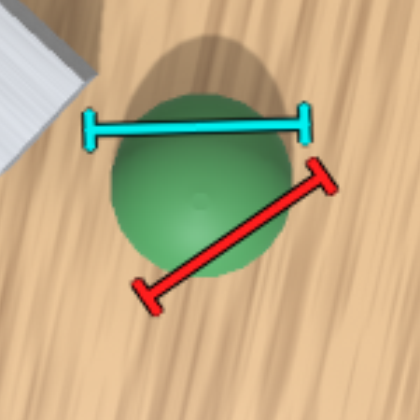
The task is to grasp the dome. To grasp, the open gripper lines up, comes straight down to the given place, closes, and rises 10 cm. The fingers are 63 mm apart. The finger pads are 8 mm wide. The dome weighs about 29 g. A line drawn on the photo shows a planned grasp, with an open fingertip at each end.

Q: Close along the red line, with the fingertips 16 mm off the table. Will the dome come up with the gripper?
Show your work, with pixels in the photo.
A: Open fingertips: (147, 297) and (322, 176)
Way in: clear.
The fingers overlap it by 9 mm from their tips.
They meet a corner or a slope.
That's too steep for friction to hold.
Answer: No
